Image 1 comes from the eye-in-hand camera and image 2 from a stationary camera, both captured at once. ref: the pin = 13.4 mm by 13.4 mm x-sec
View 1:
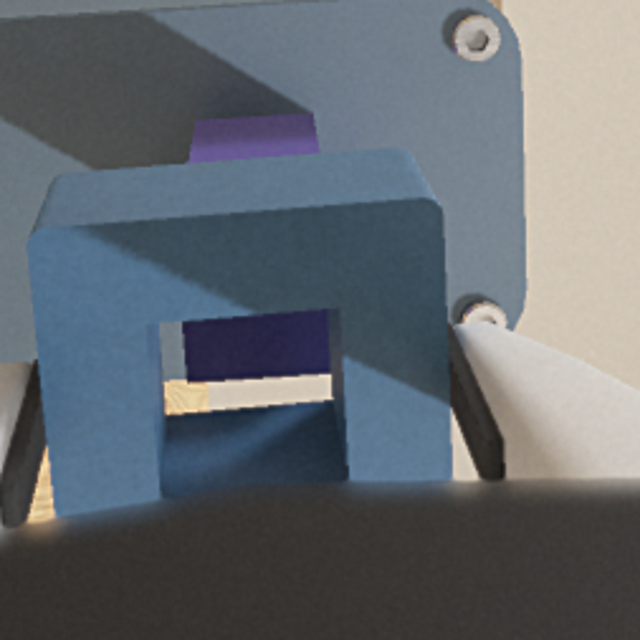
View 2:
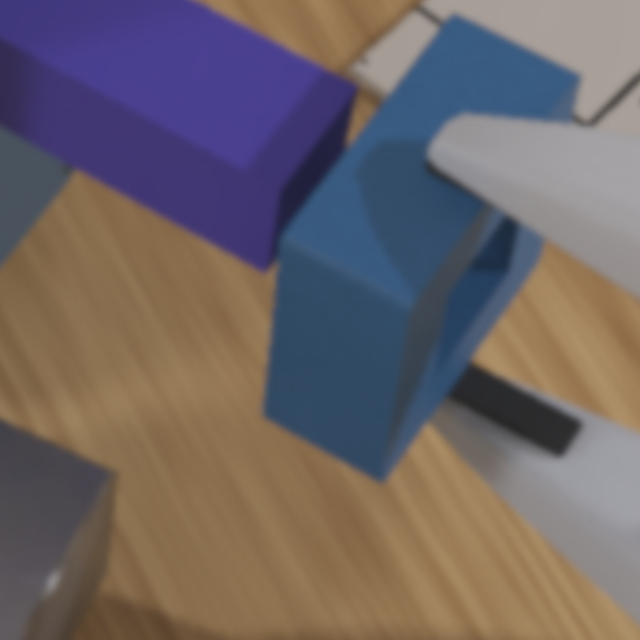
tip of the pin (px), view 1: [258, 307]
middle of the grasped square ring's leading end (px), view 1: [244, 329]
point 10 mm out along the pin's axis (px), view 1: [258, 363]
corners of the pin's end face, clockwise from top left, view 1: [175, 239], [332, 229], [339, 373], [186, 383]
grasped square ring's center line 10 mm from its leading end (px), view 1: [248, 389]
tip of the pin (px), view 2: [312, 181]
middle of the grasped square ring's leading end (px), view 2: [355, 217]
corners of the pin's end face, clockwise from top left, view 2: [358, 85], [341, 172], [266, 274], [280, 190]
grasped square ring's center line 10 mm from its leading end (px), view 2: [455, 270]
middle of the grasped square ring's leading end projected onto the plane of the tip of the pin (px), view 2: [308, 191]
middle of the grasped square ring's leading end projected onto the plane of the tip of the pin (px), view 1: [244, 303]
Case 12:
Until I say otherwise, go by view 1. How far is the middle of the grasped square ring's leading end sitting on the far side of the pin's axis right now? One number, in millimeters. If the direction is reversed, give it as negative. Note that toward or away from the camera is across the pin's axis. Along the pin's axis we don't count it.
-0.3
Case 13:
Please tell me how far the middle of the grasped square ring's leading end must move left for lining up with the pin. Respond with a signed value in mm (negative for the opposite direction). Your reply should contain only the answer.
-1.2
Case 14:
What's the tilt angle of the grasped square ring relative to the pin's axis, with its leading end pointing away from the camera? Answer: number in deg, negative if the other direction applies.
+1
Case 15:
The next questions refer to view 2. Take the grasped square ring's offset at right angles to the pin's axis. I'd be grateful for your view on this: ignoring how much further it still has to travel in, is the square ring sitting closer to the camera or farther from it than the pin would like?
farther
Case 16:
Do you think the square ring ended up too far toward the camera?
No
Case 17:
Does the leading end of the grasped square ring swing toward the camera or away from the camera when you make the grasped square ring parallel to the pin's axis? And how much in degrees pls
toward, 2°
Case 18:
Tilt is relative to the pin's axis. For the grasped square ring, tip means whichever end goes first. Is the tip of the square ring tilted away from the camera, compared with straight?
Yes
